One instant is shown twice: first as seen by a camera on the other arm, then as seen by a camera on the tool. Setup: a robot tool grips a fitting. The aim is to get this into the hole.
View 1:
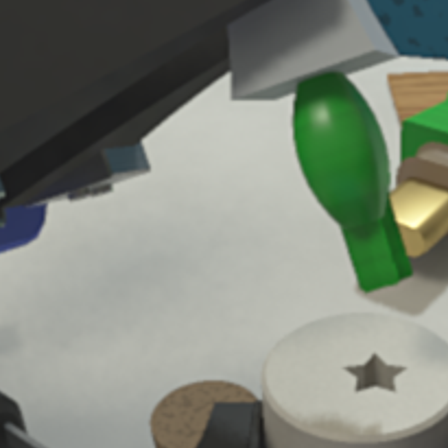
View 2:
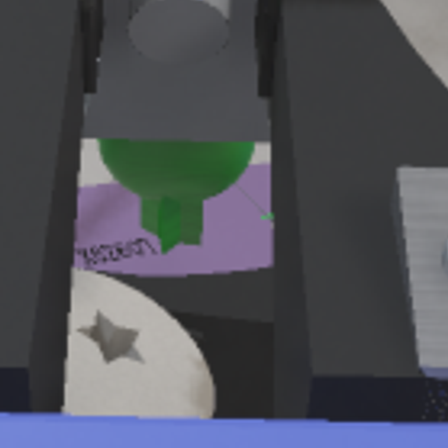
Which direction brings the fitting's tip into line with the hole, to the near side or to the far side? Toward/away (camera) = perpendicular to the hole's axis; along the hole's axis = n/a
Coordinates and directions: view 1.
Far side
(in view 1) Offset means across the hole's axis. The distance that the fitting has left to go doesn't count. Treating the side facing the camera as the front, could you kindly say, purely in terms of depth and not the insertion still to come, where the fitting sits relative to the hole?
In front of it
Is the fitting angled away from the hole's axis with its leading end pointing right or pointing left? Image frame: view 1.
Right
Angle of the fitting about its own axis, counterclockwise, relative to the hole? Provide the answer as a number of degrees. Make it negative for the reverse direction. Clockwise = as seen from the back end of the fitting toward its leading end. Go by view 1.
-6
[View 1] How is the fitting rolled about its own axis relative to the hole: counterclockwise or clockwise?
Clockwise
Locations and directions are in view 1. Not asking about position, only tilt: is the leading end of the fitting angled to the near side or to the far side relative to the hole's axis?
Near side
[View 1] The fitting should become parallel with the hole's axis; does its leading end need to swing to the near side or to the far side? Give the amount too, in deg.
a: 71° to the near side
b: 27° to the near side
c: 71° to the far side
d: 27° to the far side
d
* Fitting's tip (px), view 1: [385, 285]
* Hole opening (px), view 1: [375, 374]
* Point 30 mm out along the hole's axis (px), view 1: [377, 198]
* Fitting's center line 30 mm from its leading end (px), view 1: [318, 73]
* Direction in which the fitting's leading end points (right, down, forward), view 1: [0.30, 0.94, 0.16]
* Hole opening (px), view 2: [113, 339]
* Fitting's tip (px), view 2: [173, 228]
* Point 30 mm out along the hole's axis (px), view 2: [217, 145]
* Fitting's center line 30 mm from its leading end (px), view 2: [178, 66]
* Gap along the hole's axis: 16.7 mm
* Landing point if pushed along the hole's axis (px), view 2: [117, 333]
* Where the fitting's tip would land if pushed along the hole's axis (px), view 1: [384, 377]
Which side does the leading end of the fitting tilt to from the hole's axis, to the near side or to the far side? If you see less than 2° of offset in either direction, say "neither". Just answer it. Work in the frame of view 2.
Far side
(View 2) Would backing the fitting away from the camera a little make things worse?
Yes
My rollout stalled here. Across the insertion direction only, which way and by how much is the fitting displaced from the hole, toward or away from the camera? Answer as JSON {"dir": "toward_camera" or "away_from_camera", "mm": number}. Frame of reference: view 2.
{"dir": "away_from_camera", "mm": 1.5}
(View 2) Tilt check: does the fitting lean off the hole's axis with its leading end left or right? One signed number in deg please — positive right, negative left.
16
